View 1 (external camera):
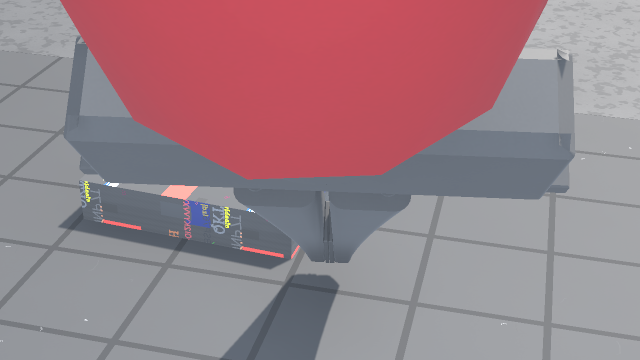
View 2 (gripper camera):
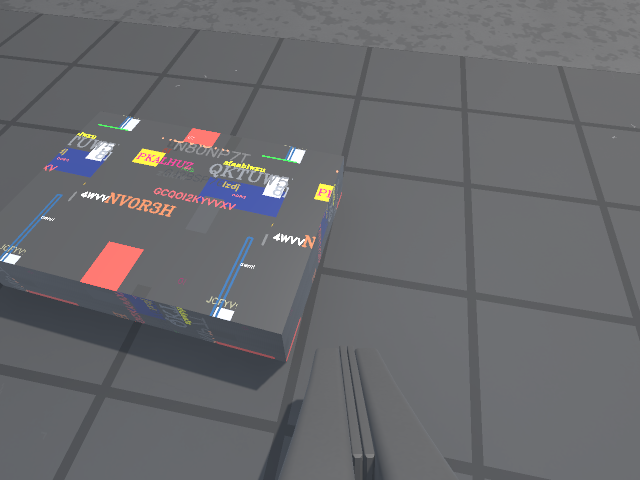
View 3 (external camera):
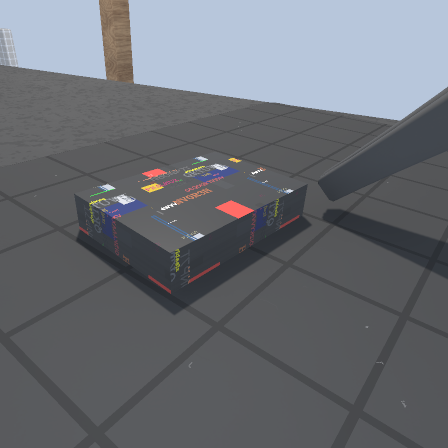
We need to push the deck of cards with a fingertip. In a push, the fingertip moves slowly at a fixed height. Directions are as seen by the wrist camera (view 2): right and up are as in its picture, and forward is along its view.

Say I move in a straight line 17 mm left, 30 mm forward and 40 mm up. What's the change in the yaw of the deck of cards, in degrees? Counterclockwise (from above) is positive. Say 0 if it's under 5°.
11

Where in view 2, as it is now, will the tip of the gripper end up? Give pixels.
(286, 216)
